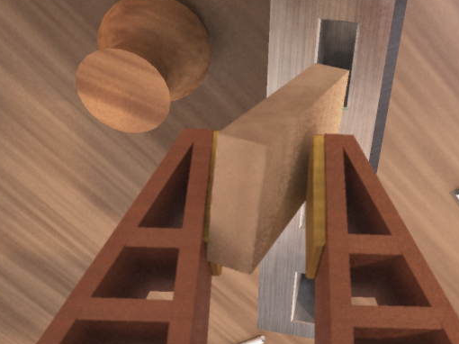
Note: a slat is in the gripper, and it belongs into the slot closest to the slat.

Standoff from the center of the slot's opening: 9 mm
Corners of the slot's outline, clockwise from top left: (320, 20), (357, 24), (346, 108), (312, 103)
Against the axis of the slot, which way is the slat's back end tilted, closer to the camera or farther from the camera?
Closer
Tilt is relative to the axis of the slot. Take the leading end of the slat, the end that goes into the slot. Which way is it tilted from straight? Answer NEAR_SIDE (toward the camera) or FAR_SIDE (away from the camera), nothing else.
FAR_SIDE
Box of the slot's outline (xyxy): [312, 20, 357, 108]
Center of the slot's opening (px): (334, 66)
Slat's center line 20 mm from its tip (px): (286, 152)
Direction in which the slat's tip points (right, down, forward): [0.32, -0.29, 0.90]
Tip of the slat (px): (324, 113)
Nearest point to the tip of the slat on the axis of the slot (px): (328, 93)
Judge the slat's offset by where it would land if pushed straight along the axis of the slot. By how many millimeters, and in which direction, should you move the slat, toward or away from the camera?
4 mm toward the camera
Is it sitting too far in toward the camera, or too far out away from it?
Too far out away from it
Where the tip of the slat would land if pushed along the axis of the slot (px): (330, 85)
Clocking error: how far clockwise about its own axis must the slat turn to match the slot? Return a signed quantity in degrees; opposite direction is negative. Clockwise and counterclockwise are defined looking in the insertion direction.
-1
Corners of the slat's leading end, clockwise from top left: (315, 62), (349, 70), (333, 162), (301, 154)
